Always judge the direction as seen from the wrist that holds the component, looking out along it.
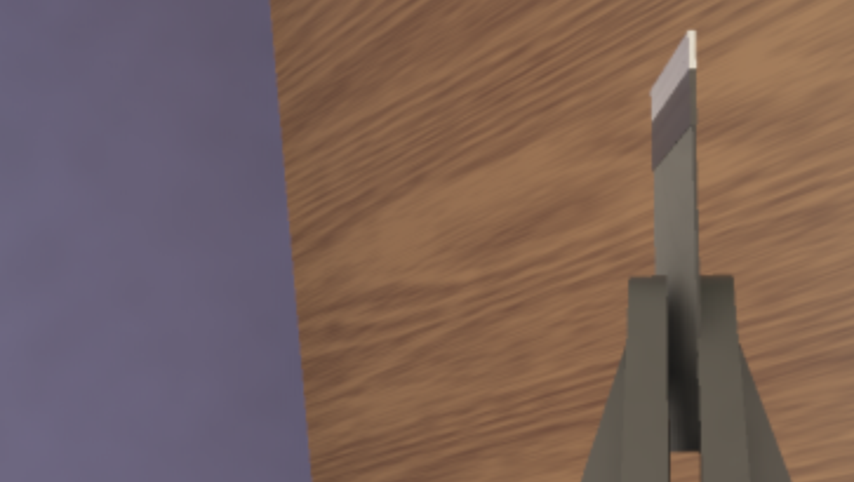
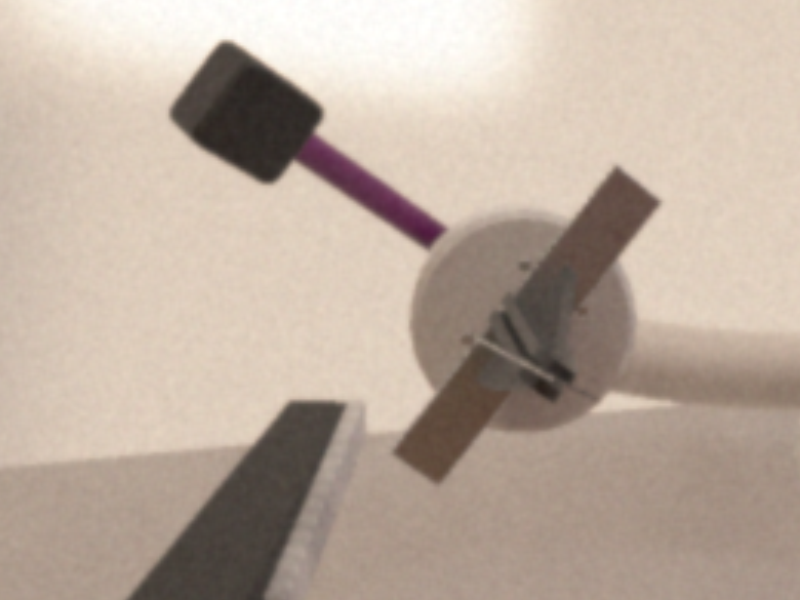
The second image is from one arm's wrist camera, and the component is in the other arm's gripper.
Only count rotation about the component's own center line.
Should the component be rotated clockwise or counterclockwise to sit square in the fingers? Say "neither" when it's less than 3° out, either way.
Counterclockwise
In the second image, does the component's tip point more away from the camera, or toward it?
Toward
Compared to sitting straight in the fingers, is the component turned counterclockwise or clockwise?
Clockwise
